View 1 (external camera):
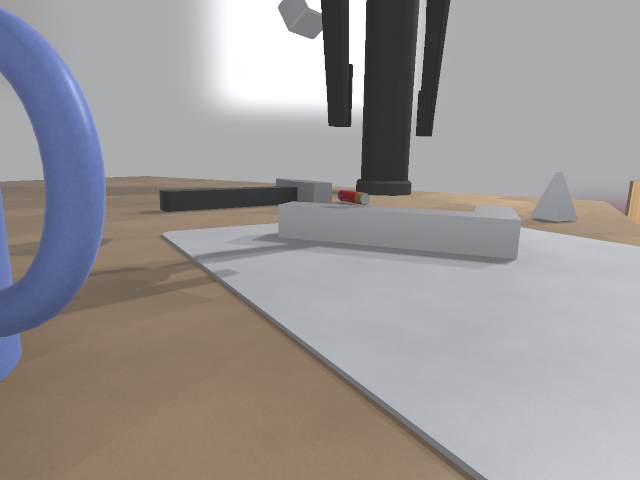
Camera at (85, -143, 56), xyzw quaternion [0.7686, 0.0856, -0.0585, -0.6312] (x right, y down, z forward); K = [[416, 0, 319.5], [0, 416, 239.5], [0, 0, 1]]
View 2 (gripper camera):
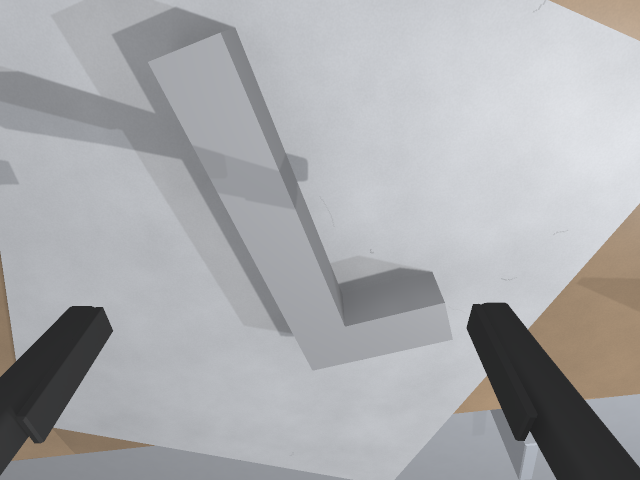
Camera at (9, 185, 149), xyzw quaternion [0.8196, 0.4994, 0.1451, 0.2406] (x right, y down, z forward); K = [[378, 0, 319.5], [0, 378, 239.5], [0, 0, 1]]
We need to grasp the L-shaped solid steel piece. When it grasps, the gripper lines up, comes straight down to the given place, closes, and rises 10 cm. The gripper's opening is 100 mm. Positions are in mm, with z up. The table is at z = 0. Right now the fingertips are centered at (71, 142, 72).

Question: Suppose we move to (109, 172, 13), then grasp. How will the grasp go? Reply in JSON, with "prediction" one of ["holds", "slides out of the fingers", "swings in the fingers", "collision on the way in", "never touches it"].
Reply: {"prediction": "collision on the way in"}

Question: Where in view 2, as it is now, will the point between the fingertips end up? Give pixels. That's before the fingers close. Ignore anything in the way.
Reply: (400, 253)
